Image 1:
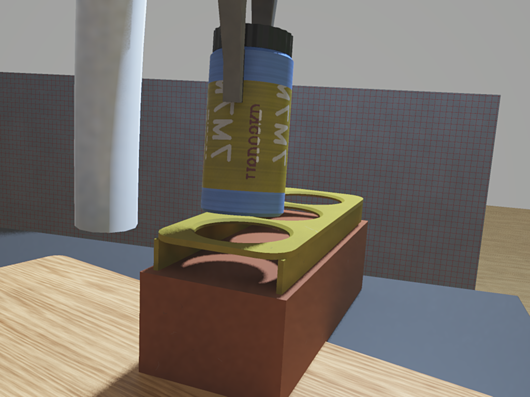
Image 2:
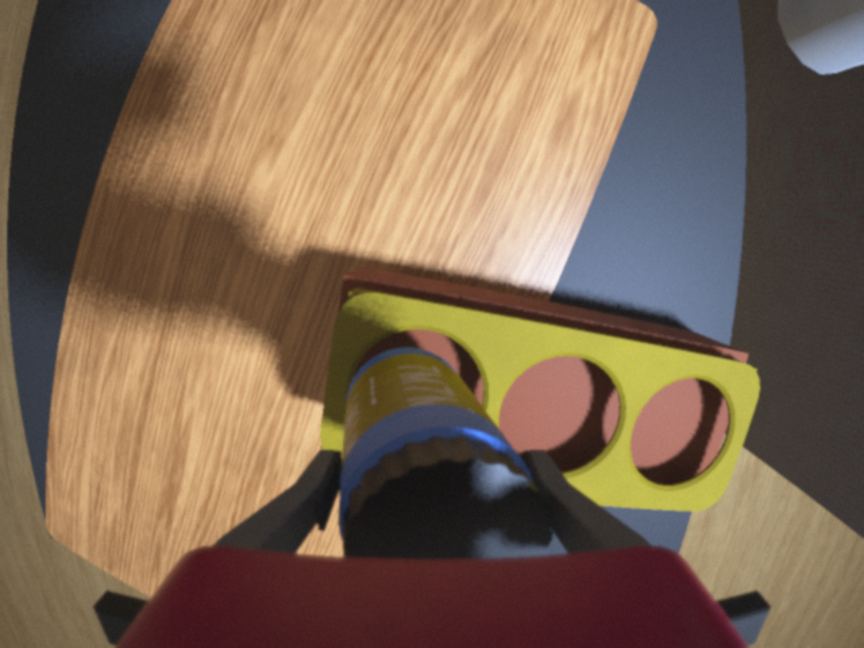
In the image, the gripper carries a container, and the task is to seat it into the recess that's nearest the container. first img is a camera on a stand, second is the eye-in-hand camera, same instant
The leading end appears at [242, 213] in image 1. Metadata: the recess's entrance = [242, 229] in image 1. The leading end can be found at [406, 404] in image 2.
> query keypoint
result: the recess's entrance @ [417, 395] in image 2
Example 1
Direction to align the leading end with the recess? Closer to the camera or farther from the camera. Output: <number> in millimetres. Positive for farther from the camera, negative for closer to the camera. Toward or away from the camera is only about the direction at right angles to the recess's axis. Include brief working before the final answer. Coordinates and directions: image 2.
Image 2: leading end at [406, 404], recess at [417, 395]
Image 1: leading end at [242, 213], recess at [242, 229]
Let g be the gap along the axis, d the offset away from image 2's camera, and s the offset to the right in image 2
s ≈ -4.1 mm
In image 2 it looks 4.0 mm out along the axis: 0.31 g + 0.95 d + 0.03 s = 4.0
In image 1 it looks 9.2 mm out along the axis: 0.97 g - 0.08 d + 0.22 s = 9.2
Solving: g = 10.5 mm, d = 0.9 mm
Answer: -0.9
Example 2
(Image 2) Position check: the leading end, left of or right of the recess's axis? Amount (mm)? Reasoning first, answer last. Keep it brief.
Leading end at [406, 404], recess at [417, 395]
Gap along the axis ≈ 10.5 mm
Pushed straight in, it lands at [407, 396]
Its miss has a component of 9.9 px left
Scale that way ≈ 2.4 px/mm
Offset = 9.9 / 2.4 = 4.1 mm
Answer: 4.1 mm left
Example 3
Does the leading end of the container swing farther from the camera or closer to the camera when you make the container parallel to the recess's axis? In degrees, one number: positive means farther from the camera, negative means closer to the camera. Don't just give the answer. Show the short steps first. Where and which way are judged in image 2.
If it were straight, the container would be seen about 20° from end-on
It's seen about 19° from end-on
Its back end leans 20 - 19 = 1° closer to the camera, so its leading end points farther from the camera
Answer: -1
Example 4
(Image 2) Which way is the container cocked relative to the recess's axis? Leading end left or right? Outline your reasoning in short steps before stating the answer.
Leading end at [406, 404]
50 mm back along its center line: [421, 456]
If it were straight, that would be at [397, 459]
The difference has a component of 22.9 px right
At about 3.33 px/mm, that's 22.9 / 3.33 = 6.9 mm
Its back end leans asin(6.9 / 50) = 8° that way, so its leading end points left
Answer: Left
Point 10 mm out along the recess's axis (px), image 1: [243, 212]
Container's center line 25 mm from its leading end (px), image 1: [244, 169]
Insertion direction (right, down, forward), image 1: [-0.05, 0.98, 0.18]
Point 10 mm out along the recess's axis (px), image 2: [416, 403]
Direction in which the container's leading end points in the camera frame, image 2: [-0.14, -0.16, 0.98]
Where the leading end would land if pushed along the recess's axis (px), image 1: [241, 230]
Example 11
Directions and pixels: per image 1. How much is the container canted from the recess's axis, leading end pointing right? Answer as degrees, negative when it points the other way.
-1
